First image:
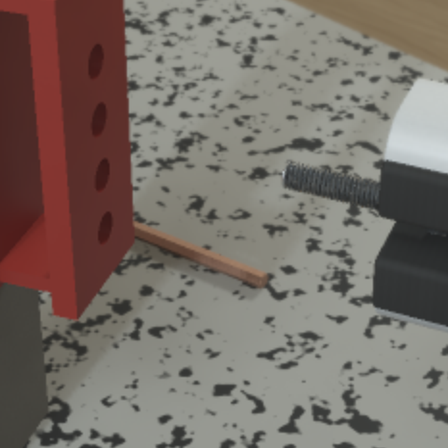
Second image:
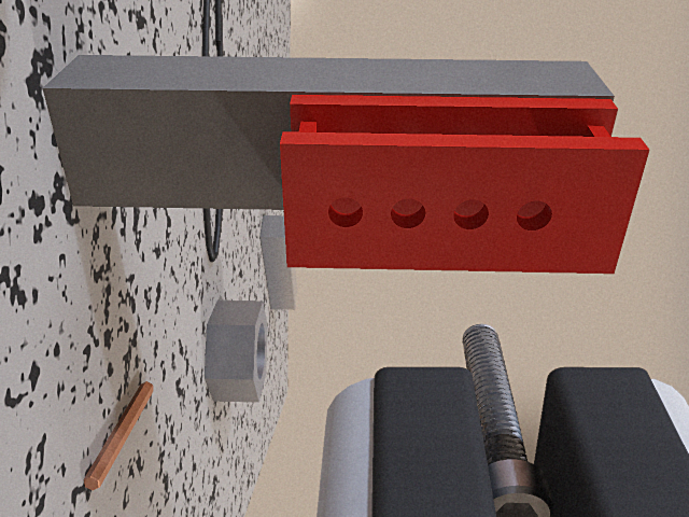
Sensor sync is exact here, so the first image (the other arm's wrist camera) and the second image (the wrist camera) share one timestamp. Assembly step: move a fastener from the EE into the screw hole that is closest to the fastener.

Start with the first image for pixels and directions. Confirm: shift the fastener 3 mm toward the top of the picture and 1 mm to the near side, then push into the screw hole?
Not yet. Tilt the fastener's tail end 3° toward the top of the picture and 2° to the far side, pivoting on its tip. Then make that move, and push it straight in.
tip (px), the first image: [286, 174]
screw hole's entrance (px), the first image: [99, 120]
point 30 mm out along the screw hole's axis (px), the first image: [264, 149]
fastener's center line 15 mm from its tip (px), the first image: [372, 194]
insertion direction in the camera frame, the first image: [-0.95, -0.16, 0.28]
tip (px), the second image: [480, 337]
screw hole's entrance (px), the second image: [471, 214]
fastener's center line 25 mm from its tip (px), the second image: [509, 485]
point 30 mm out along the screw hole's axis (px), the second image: [496, 324]
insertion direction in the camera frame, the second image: [0.03, -0.57, 0.82]
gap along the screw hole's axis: 34 mm
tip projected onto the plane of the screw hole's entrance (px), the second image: [454, 208]
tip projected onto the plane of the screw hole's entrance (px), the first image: [96, 139]
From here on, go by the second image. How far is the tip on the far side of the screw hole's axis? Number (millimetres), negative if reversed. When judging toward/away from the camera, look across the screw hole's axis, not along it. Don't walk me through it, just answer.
-2
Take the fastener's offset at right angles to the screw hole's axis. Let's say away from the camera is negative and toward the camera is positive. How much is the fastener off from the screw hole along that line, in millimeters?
+2 mm
